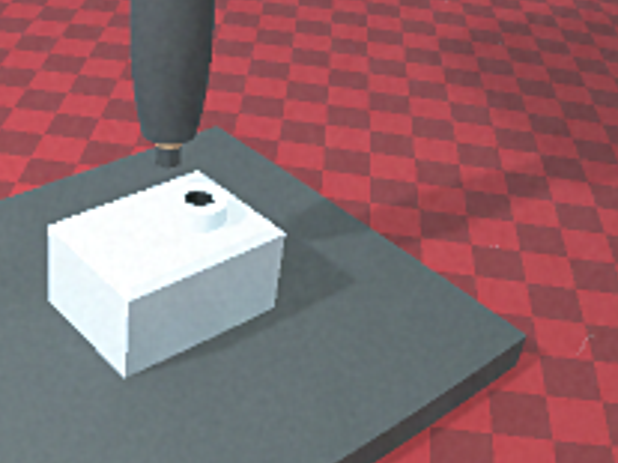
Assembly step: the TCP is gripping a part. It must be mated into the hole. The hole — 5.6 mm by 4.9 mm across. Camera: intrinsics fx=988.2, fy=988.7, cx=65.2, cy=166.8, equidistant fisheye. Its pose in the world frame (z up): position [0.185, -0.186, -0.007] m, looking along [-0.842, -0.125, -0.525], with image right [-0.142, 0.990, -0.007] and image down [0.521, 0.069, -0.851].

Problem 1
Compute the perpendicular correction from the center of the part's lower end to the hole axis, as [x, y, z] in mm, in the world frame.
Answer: [7.9, 6.3, 0.0]

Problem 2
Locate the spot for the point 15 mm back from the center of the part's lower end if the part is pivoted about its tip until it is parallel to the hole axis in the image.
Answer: [171, 91]

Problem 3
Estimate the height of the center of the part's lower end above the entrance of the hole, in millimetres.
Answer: 2.5

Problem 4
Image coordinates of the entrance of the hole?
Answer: [199, 198]

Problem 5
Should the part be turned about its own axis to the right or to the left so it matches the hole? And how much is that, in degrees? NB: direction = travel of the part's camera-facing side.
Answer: Unclear from this view: somewhere between 1 degree left and 43 degrees right. I'd look again from closer, or from another side.

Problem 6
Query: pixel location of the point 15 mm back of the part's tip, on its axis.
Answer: [170, 90]

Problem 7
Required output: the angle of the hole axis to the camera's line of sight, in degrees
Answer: 57

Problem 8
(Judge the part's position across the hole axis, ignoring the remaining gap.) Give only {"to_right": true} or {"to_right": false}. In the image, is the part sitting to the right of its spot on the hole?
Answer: {"to_right": false}

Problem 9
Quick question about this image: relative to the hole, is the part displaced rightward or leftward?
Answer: It's displaced leftward.

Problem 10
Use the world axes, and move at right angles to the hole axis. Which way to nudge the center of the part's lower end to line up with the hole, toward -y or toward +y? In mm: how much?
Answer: 6.3 mm +y

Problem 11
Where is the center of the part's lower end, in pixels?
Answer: [168, 161]

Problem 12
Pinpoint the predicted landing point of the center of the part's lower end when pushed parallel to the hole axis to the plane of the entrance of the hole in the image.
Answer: [167, 173]

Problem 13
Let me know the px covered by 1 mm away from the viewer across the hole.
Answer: 3.0

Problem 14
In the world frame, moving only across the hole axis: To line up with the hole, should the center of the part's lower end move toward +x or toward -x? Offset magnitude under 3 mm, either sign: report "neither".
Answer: +x

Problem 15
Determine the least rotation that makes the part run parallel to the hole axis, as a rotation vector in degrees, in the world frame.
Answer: [-1, 1, 0]

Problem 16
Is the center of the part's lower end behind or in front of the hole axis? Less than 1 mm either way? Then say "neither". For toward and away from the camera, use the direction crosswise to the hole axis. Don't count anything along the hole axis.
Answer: Behind

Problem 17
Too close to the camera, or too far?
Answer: Too far.

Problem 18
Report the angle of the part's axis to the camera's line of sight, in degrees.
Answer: 60
